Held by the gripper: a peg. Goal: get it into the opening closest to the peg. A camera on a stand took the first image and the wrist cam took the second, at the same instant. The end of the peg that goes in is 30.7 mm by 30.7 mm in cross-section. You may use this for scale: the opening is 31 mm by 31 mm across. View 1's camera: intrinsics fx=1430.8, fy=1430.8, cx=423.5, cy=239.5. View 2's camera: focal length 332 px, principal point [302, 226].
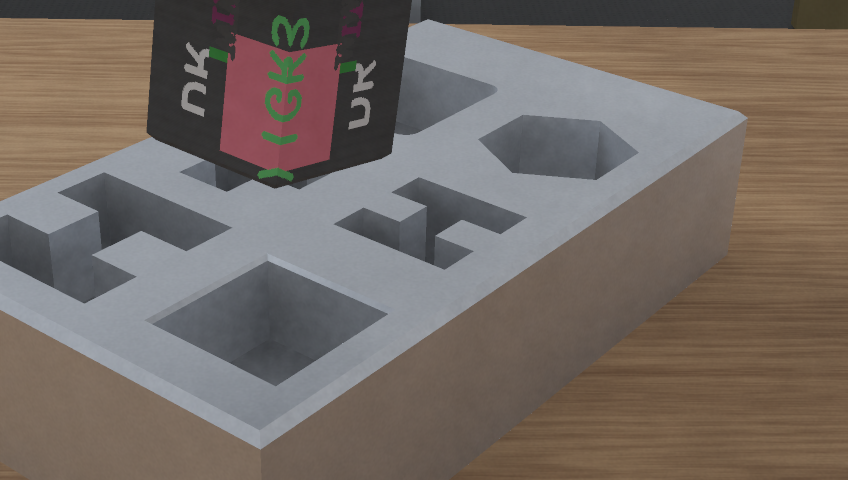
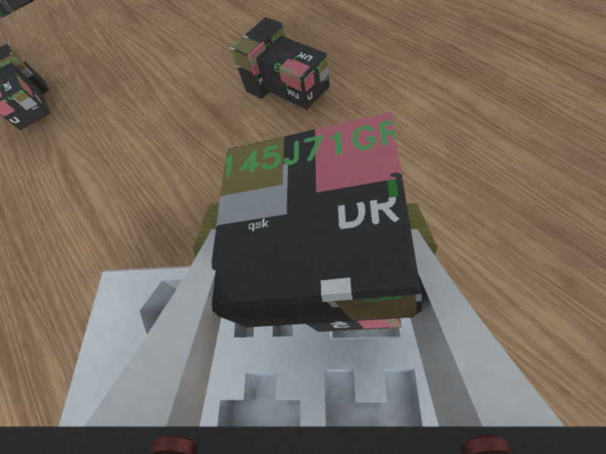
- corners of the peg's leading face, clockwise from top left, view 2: [320, 260], [388, 252], [397, 324], [322, 329]
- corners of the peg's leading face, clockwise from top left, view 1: [155, 139], [266, 115], [381, 158], [274, 188]
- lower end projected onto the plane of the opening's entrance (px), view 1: [274, 303]
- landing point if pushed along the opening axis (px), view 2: [356, 308]
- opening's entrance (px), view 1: [271, 314]
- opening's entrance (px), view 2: [363, 303]
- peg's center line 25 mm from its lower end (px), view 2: [343, 269]
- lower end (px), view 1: [270, 149]
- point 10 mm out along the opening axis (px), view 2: [363, 298]
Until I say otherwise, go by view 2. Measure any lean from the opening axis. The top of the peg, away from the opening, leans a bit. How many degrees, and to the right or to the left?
10° to the left
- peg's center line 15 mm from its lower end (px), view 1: [278, 67]
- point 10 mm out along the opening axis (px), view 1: [269, 268]
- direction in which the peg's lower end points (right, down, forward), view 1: [-0.13, 0.92, 0.36]
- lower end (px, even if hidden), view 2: [356, 290]
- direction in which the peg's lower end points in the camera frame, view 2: [0.31, 0.43, 0.85]
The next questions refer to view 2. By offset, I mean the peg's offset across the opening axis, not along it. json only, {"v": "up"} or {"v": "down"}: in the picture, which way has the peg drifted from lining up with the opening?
{"v": "down"}
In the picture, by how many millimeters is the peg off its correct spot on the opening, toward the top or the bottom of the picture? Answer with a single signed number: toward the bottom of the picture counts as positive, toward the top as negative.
+2 mm
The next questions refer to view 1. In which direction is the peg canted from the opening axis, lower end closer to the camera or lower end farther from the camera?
closer
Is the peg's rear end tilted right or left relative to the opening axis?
right
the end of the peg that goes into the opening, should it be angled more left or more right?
right
